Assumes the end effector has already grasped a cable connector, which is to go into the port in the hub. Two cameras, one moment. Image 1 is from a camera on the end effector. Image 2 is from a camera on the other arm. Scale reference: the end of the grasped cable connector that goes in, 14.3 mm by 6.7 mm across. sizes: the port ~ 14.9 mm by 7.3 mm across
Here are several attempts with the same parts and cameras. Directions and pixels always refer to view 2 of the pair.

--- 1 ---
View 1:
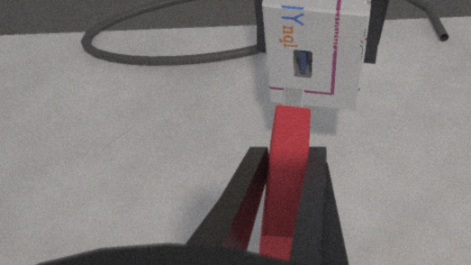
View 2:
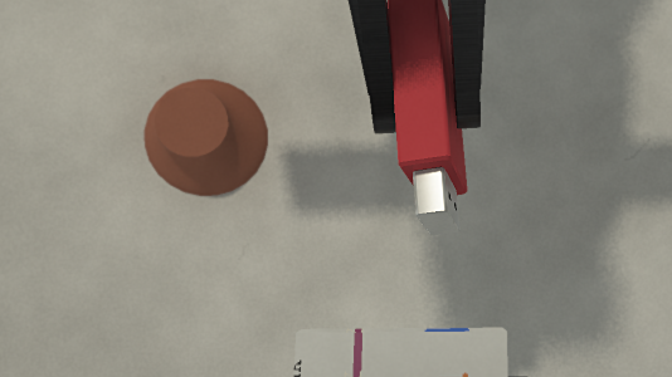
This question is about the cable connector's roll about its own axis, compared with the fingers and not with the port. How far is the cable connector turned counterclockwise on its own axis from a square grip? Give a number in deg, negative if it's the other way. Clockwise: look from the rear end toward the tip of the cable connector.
-11.3
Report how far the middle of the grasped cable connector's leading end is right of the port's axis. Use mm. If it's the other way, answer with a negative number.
0
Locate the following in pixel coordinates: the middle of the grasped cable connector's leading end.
(438, 224)

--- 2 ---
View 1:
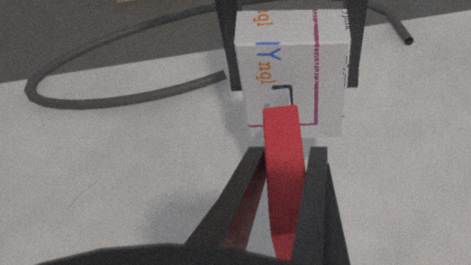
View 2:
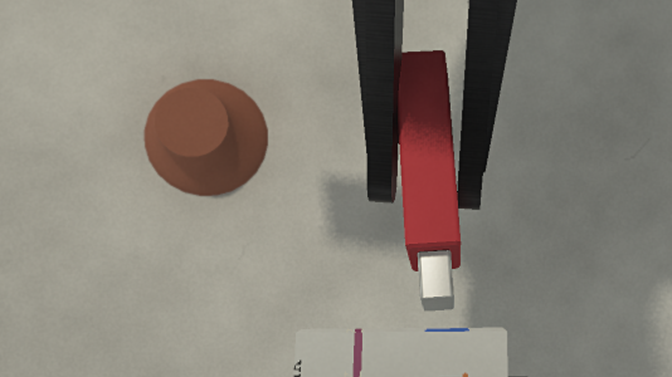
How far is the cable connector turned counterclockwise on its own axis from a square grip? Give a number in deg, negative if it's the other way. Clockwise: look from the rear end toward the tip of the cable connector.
0.1
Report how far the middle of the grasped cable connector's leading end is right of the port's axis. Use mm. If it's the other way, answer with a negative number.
0
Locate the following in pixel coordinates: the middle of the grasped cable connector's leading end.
(438, 304)
